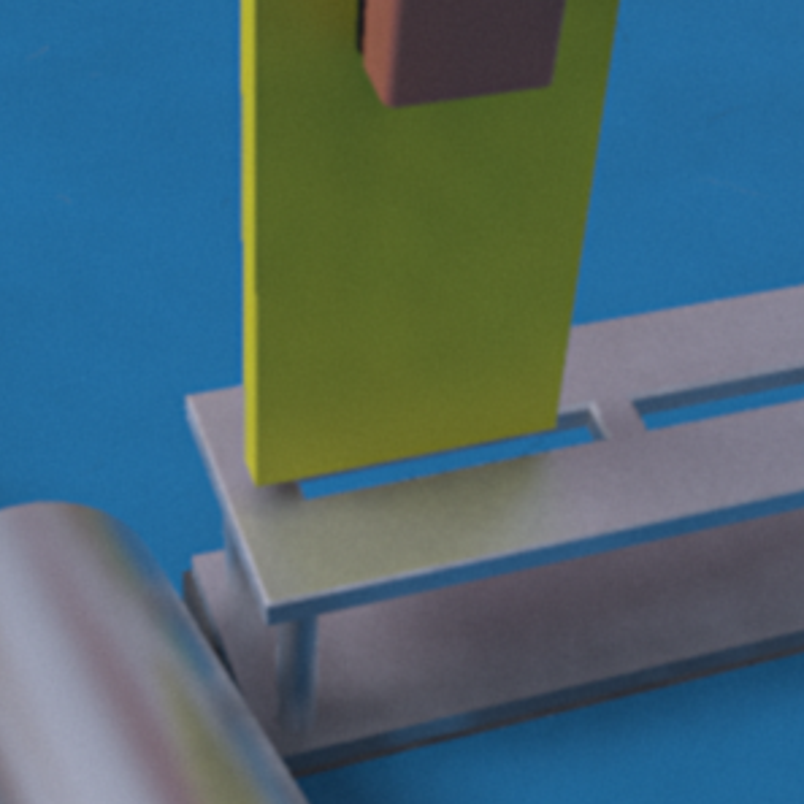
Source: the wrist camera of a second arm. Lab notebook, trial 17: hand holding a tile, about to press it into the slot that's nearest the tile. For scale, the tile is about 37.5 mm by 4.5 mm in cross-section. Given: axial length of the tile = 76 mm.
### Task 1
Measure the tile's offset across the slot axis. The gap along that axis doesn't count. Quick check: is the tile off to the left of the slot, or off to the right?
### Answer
It's off to the left.
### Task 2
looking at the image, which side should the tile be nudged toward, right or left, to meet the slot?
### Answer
right
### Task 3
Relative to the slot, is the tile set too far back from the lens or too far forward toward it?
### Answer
Too far forward toward the lens, 2.5 mm.
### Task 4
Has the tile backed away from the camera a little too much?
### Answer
No
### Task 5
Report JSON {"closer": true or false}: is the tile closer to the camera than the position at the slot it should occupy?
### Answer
{"closer": true}
